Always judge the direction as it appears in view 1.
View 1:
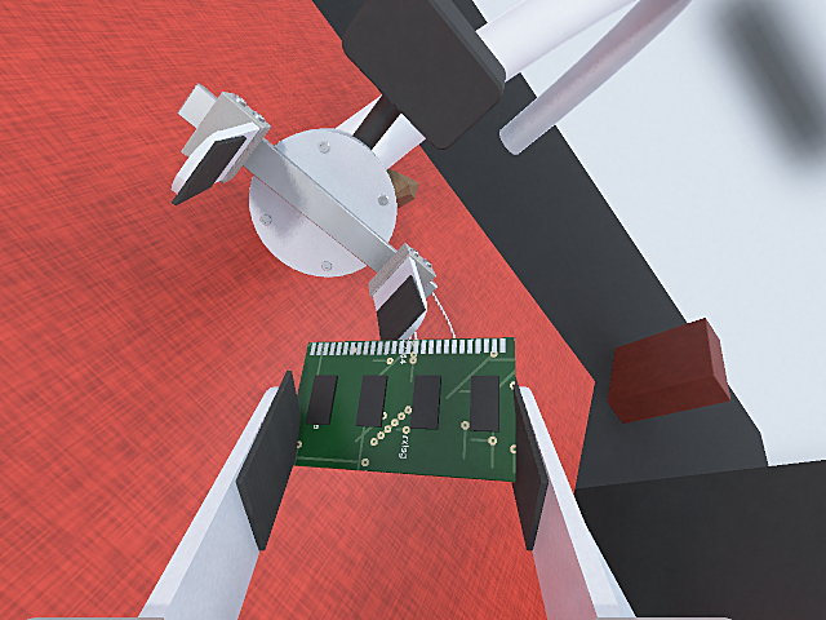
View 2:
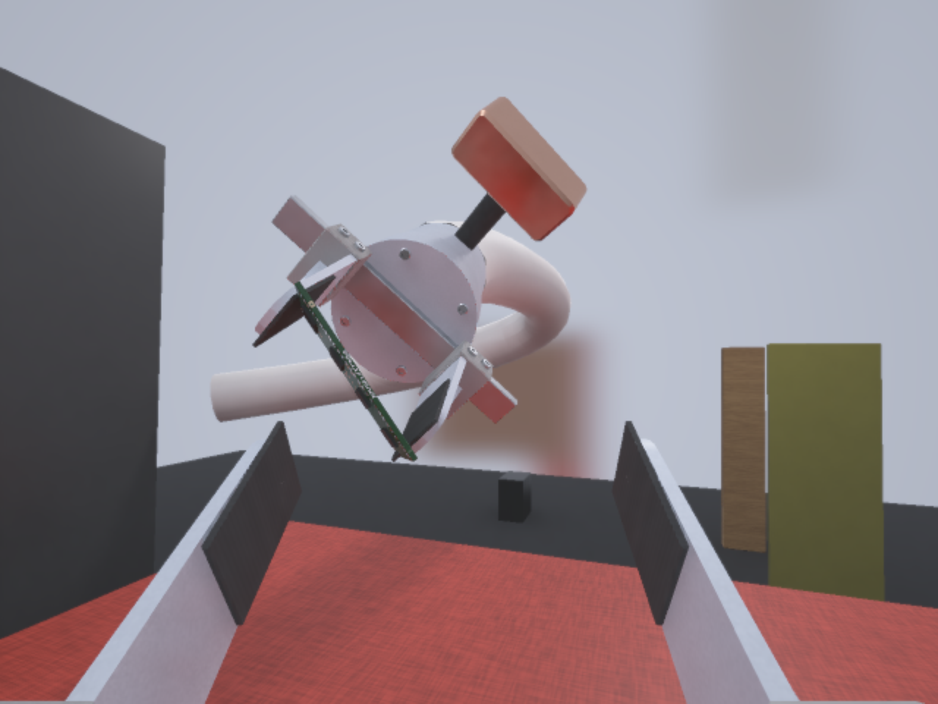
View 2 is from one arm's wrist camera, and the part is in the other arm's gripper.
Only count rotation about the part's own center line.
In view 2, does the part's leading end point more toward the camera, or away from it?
toward
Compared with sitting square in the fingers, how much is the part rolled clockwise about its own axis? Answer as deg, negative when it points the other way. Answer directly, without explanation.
-16
